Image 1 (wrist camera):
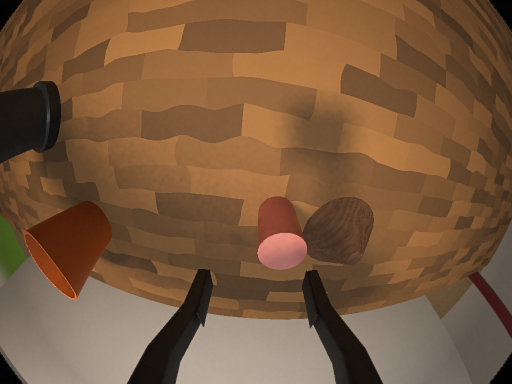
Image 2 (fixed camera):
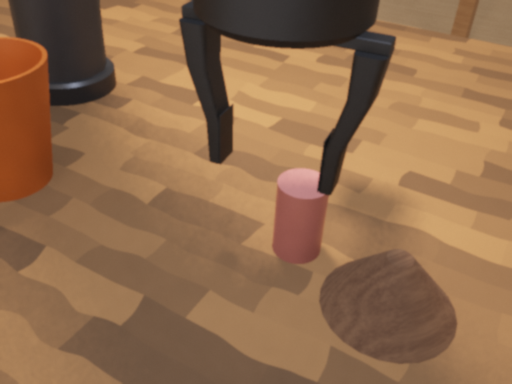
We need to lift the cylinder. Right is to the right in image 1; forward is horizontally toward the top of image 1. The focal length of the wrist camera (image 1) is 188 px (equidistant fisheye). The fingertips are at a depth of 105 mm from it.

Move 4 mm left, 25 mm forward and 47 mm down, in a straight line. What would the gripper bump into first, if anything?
The cylinder
